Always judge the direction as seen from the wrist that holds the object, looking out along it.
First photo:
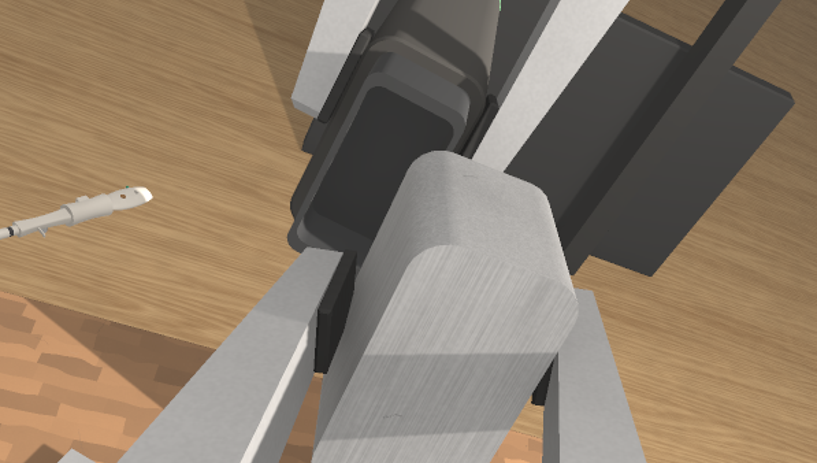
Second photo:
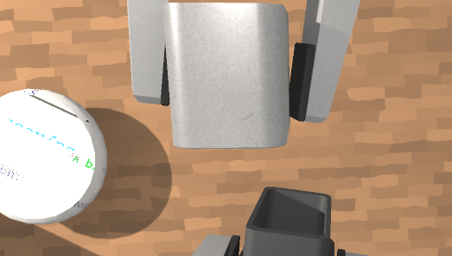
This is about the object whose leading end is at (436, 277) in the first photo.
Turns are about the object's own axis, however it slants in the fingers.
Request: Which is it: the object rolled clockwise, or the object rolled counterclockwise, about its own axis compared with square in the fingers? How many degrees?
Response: 18° clockwise
